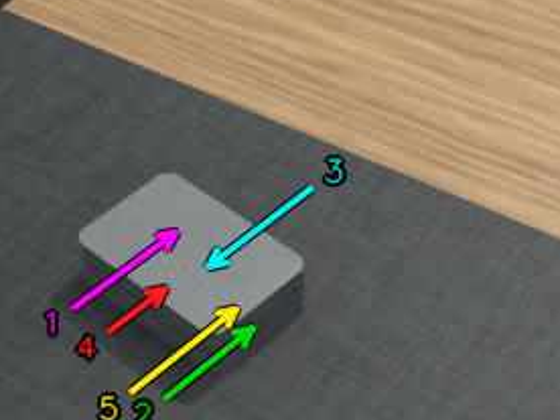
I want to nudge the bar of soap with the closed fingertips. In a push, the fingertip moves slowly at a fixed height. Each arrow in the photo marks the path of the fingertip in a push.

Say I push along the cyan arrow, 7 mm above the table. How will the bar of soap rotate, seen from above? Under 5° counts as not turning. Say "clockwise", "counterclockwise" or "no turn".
no turn
